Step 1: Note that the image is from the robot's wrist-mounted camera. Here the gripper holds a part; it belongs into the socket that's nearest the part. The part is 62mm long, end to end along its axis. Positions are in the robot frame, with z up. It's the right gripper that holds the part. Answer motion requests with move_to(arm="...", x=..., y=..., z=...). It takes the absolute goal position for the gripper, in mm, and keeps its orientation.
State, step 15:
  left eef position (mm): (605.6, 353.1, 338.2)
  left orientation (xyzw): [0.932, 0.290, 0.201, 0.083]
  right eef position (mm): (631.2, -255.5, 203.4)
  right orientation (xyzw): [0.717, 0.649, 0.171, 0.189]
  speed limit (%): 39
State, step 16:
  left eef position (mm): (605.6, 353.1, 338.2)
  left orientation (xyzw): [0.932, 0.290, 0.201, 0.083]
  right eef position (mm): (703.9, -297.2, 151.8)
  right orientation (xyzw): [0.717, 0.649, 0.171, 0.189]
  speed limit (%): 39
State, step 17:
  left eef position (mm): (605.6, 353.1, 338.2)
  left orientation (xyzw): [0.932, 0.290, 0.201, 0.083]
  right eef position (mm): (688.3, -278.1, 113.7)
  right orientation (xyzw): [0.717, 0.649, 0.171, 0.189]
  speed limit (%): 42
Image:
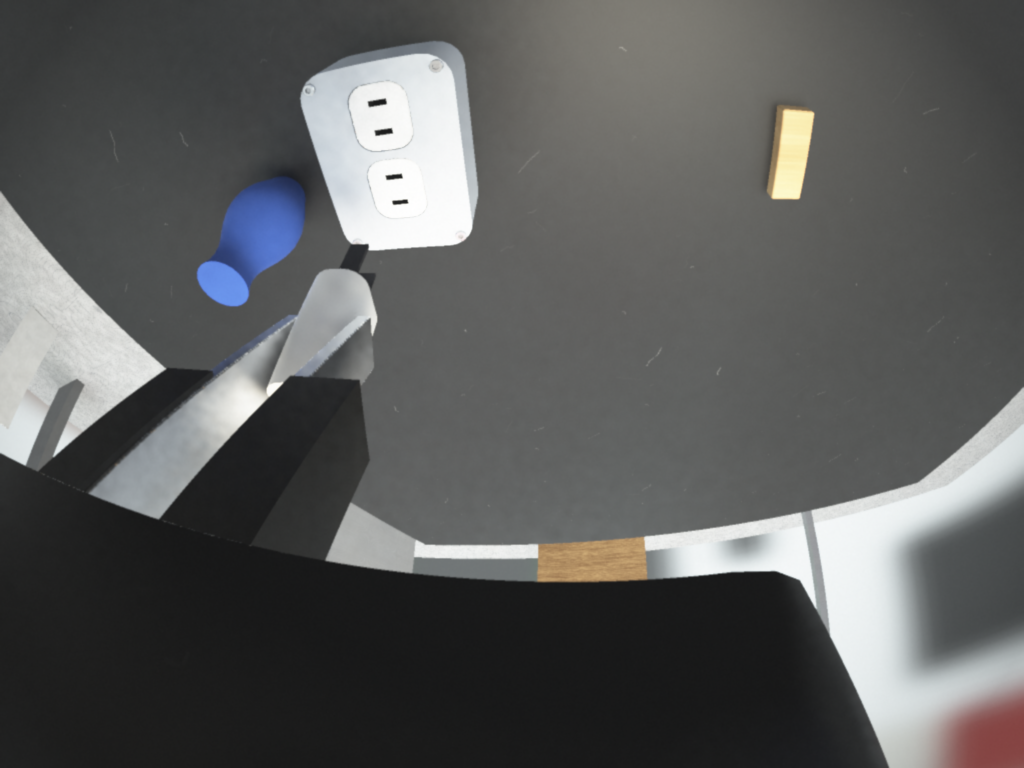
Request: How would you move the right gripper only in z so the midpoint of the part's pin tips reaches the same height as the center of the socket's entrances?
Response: move_to(arm="right", x=688.3, y=-278.1, z=65.5)
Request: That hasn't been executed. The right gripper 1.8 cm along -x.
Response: move_to(arm="right", x=670.3, y=-278.1, z=113.7)
